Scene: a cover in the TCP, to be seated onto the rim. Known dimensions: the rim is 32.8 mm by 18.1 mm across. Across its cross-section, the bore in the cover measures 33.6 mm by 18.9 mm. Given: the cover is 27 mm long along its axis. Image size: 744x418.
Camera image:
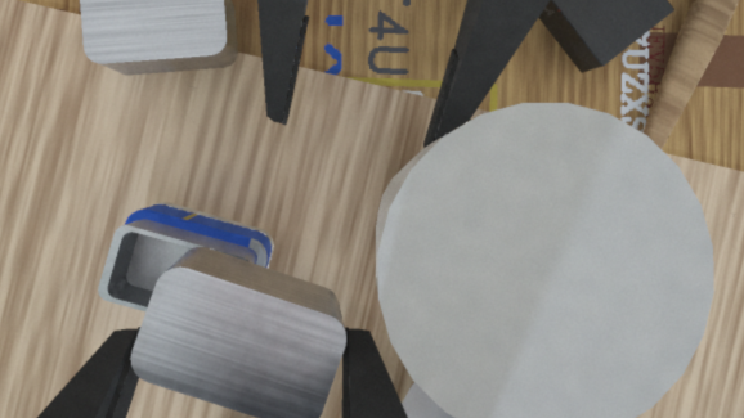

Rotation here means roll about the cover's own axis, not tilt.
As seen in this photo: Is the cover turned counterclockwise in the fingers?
No

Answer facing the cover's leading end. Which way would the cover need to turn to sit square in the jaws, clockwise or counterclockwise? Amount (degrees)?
Clockwise, 19°

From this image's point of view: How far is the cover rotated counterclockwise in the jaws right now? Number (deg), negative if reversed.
-19

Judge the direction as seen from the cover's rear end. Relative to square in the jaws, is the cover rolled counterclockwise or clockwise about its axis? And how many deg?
Clockwise, 19°
